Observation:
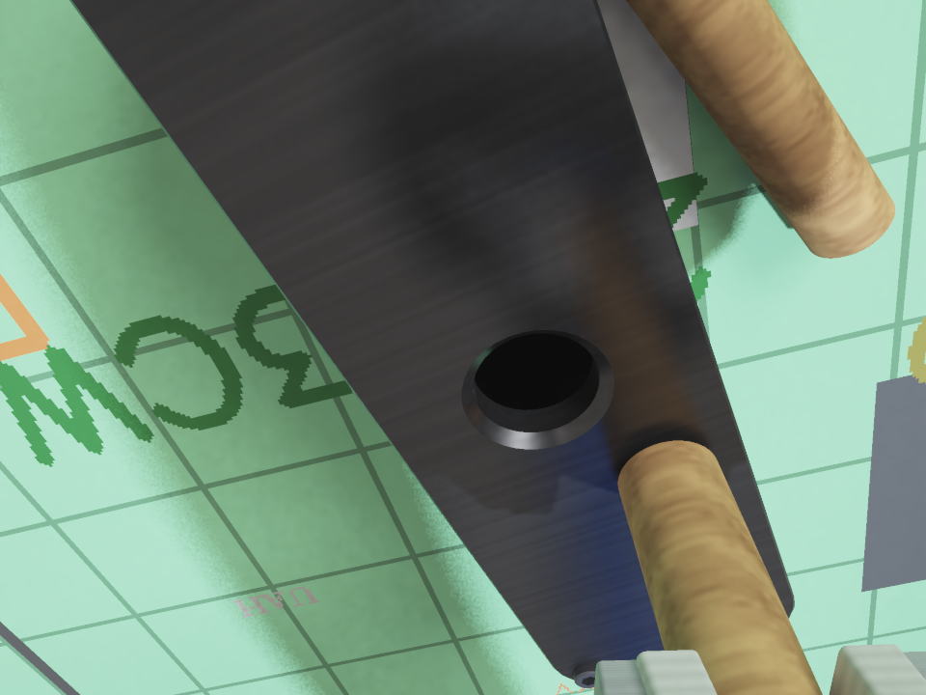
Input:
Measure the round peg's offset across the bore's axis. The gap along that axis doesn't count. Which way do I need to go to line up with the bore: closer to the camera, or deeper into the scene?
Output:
Closer to the camera.
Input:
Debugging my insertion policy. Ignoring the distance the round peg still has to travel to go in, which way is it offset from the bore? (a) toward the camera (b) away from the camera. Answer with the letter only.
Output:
b
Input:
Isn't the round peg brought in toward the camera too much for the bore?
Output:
No
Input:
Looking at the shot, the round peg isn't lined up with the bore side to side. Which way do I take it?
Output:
Left
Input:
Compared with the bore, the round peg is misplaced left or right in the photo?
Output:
Right
